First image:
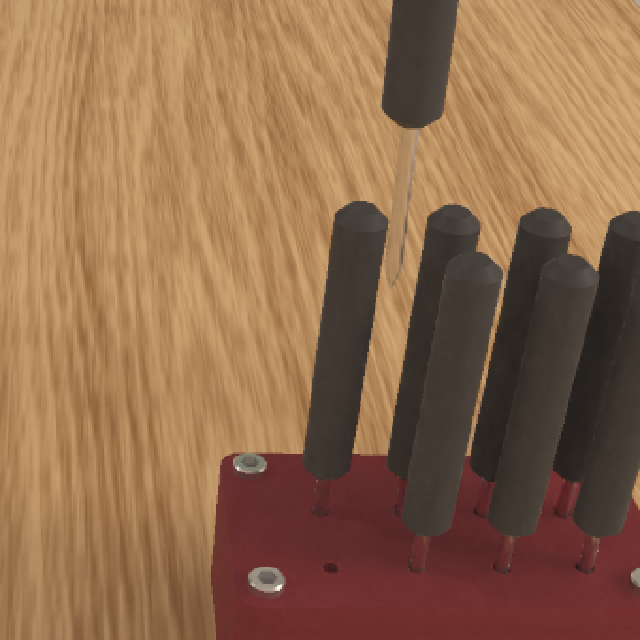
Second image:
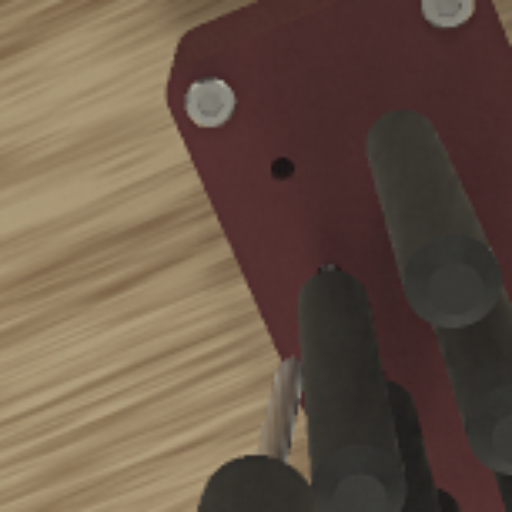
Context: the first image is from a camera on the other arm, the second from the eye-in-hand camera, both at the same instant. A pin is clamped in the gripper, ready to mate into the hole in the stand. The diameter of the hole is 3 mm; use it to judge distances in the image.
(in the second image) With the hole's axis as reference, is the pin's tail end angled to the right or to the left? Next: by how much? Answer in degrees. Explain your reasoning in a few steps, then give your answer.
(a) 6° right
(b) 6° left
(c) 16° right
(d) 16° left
Tip at [294, 358]
30 mm back along its center line: [262, 496]
If it were straight, that would be at [303, 503]
The difference has a component of 40.5 px to the left
At about 12.9 px/mm, that's 40.5 / 12.9 = 3.1 mm
Its tail end leans asin(3.1 / 30) = 6° that way, so its tip points to the right
Answer: b
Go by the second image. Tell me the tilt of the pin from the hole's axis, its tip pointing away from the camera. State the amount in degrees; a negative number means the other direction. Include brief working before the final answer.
Tip at [294, 358]
30 mm back along its center line: [262, 496]
If it were straight, that would be at [303, 503]
The difference has a component of 7.7 px nearer to the camera
At about 11.99 px/mm, that's 7.7 / 11.99 = 0.6 mm
Its tail end leans asin(0.6 / 30) = 1° that way, so its tip points further from the camera
Answer: 1
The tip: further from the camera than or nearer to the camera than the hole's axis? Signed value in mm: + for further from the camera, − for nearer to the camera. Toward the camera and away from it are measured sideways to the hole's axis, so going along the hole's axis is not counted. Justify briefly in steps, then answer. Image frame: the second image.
The second image: tip at [294, 358], hole at [282, 169]
The first image: tip at [390, 288], hole at [331, 566]
Let g be the gap along the axis, d the offset away from the second image's camera, and s the offset to the right in the second image
s ≈ -0.1 mm
In the second image it looks 18.1 mm out along the axis: 0.26 g + 0.97 d = 18.1
In the first image it looks 44.5 mm out along the axis: 0.76 g - 0.07 d + 0.65 s = 44.5
Solving: g = 58.9 mm, d = 2.9 mm
Answer: 2.9
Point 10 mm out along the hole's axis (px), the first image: [337, 524]
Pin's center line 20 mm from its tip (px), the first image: [403, 181]
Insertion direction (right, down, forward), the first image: [-0.09, 0.83, 0.55]
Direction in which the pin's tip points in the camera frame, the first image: [-0.04, 0.78, 0.63]
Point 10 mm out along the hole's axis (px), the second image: [284, 190]
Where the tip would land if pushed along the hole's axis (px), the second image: [283, 189]
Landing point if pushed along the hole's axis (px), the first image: [345, 570]
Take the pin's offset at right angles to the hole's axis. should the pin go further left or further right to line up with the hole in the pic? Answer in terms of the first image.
further left
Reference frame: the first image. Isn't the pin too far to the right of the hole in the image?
Yes
